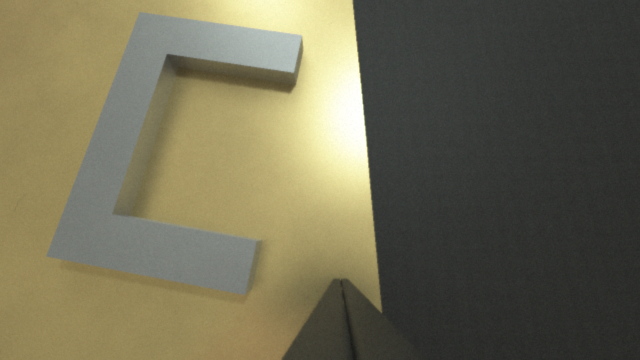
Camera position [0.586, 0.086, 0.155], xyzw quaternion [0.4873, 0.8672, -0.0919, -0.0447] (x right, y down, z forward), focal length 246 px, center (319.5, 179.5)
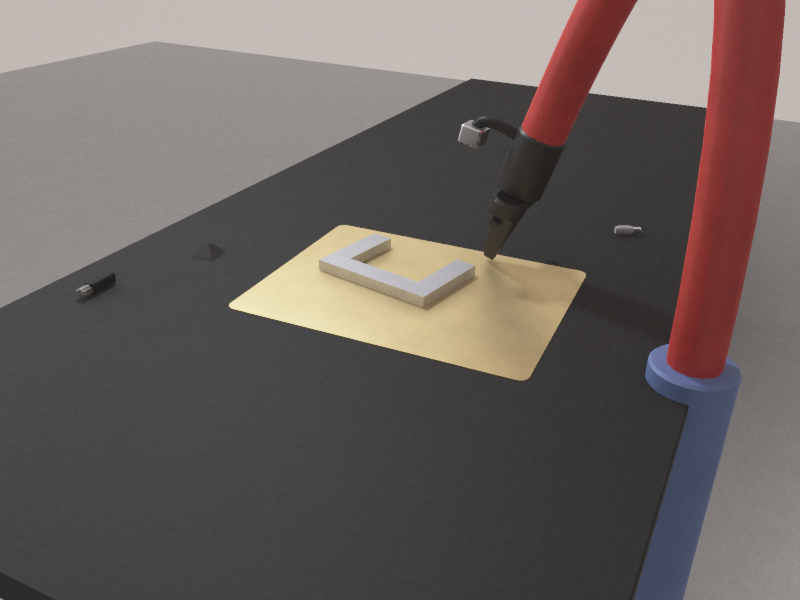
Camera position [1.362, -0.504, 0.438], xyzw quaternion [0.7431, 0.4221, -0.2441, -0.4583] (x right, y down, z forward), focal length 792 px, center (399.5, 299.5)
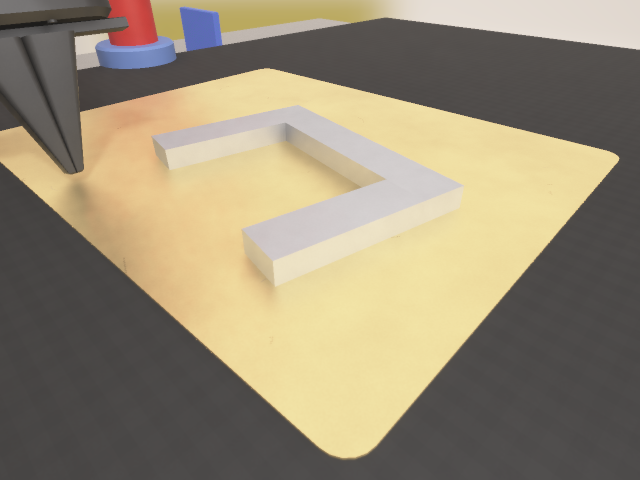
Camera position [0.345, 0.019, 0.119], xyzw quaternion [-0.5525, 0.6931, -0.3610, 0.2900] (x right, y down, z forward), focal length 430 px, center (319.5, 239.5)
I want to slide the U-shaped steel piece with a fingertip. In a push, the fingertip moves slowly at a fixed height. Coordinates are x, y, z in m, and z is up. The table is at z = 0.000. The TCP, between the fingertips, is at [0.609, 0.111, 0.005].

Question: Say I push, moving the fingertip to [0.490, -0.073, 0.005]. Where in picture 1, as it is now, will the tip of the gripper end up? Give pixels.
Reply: [206, 3]

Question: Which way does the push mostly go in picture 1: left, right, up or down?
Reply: up

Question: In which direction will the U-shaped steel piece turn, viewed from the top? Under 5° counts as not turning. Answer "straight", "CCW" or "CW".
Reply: CCW
